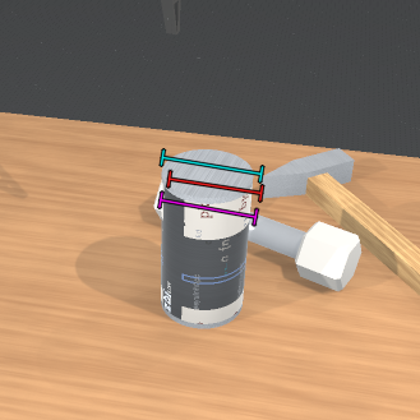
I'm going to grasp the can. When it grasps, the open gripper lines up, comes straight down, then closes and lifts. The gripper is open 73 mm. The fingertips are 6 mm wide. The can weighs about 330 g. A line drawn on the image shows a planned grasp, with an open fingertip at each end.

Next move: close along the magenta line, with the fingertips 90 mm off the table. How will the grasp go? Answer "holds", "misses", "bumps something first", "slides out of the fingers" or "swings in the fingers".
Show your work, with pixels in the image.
Open fingertips: (160, 200) and (255, 217)
Way in: clear.
The fingers overlap it by 32 mm from their tips.
Width at the pads: 65 mm
Once gripped, the pads press on it head-on.
Weight: about 330 g
Center of mass: (204, 240), 2 mm horizontally from the middle of where it's gripped
The pads can hold that.
Answer: holds
